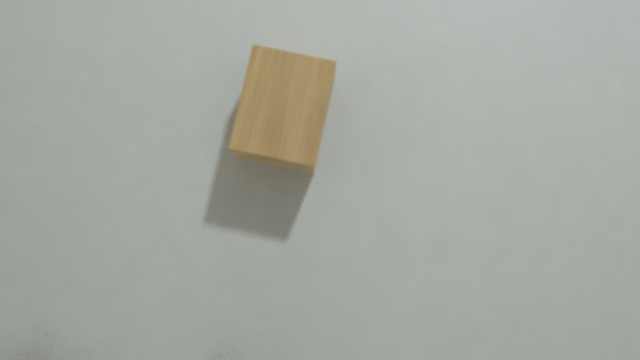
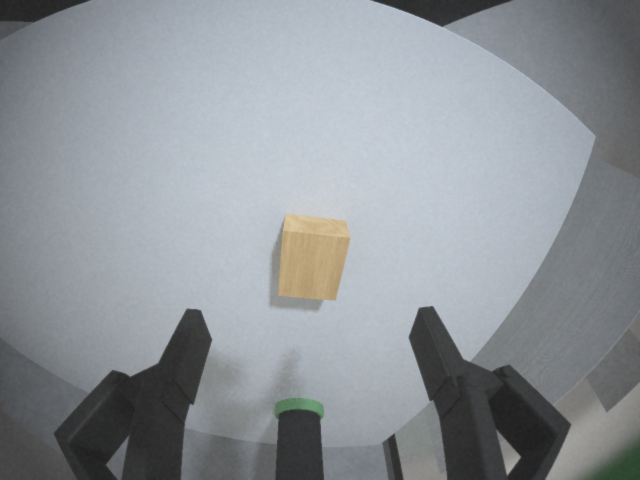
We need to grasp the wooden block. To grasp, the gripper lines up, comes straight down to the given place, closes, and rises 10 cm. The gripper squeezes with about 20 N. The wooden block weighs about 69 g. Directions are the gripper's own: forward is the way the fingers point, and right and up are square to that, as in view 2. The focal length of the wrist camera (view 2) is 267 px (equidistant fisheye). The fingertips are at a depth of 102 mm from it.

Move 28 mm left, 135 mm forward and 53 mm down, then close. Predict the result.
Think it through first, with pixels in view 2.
Open fingertips: (234, 255) and (325, 254)
Their height above the table: 7 mm
Way in: a finger hits the wooden block at (327, 261).
Answer: A finger hits the wooden block on the way in.
